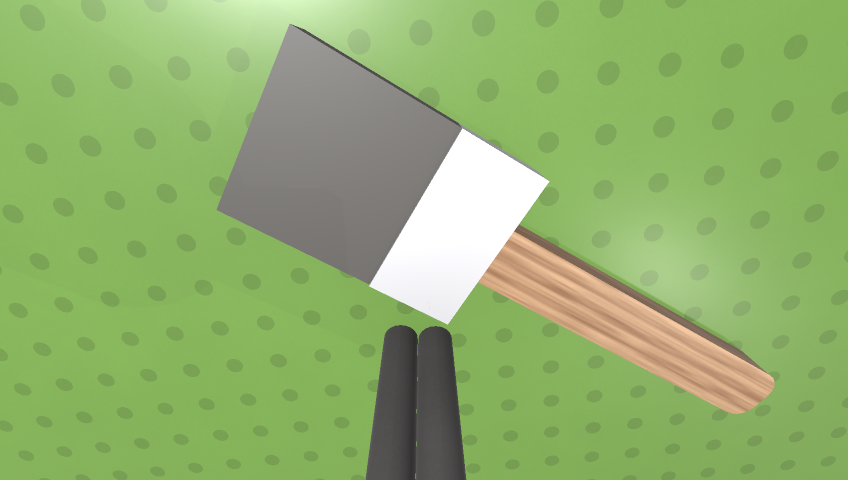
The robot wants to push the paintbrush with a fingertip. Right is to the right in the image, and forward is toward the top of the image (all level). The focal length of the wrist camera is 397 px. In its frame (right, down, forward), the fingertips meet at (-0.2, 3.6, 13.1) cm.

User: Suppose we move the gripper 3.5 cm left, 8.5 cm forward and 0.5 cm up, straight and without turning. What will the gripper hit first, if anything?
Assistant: The paintbrush
